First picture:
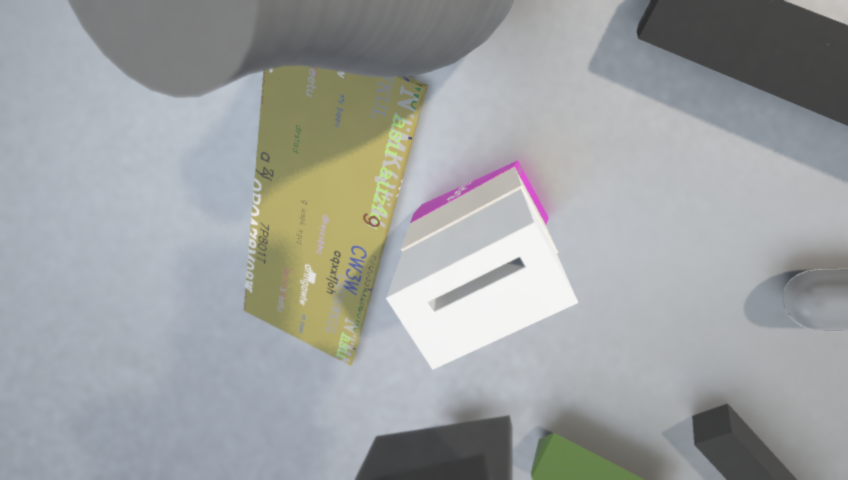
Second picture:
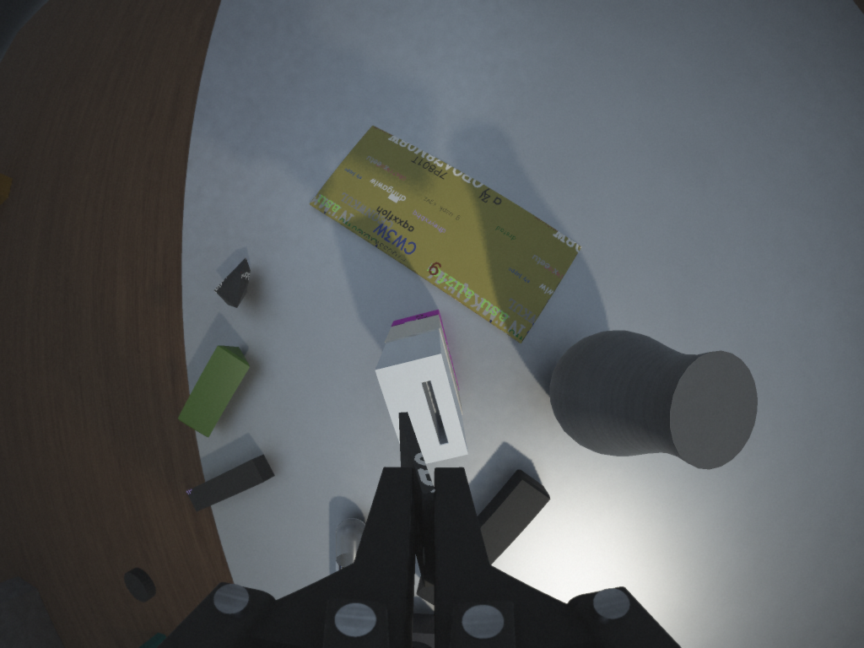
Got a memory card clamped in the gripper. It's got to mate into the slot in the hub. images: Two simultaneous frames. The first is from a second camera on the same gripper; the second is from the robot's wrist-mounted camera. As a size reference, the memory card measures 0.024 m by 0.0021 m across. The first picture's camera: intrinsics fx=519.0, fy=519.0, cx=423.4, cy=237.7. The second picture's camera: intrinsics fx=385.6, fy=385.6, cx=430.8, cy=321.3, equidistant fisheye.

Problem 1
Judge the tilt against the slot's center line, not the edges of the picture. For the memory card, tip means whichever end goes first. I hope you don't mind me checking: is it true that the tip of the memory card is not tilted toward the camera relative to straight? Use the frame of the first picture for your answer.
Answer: Yes
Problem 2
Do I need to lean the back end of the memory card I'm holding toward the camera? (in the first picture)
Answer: No.
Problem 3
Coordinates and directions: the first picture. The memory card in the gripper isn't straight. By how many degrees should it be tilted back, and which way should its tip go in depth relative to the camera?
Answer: 10°, tip toward the camera
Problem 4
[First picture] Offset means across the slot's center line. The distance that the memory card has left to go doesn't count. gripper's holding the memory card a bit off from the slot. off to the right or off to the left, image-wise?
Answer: to the left
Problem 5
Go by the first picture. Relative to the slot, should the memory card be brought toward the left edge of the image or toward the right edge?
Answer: It should be brought toward the right edge.
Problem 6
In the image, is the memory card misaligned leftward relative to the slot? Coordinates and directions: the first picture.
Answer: Yes
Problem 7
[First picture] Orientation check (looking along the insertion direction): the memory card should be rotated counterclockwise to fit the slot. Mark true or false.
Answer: True
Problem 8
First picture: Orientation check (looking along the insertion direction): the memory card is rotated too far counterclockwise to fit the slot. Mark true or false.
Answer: False
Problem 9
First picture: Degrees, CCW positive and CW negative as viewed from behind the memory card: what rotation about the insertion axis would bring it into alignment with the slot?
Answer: 15°
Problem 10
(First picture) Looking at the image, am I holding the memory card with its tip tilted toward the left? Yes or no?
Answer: No
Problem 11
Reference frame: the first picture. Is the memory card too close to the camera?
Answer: No.
